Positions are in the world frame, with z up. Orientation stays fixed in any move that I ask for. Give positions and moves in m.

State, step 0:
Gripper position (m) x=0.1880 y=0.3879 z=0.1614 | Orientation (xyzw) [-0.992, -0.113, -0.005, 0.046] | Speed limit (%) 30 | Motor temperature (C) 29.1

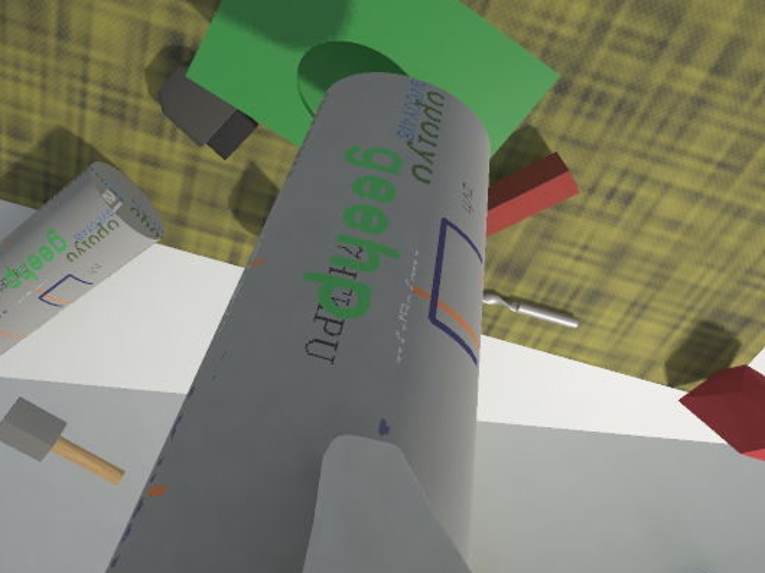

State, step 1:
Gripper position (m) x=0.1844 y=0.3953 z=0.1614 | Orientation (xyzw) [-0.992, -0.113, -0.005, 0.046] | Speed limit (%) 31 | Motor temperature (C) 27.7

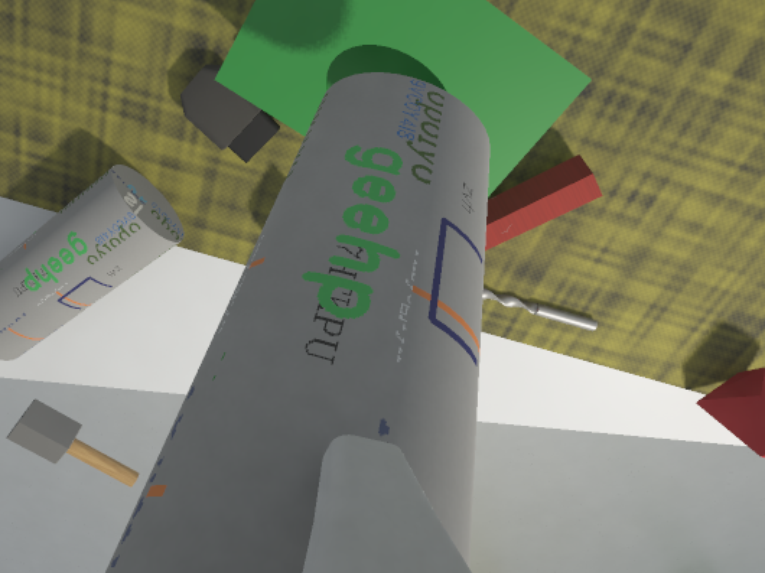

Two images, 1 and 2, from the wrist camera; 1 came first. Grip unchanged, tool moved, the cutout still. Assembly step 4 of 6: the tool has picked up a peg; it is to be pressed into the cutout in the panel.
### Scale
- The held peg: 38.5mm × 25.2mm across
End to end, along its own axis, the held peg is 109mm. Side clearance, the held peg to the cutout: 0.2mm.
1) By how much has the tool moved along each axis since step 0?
x=-0.0036 y=0.0074 z=0.0000
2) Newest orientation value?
[-0.992, -0.113, -0.005, 0.046]
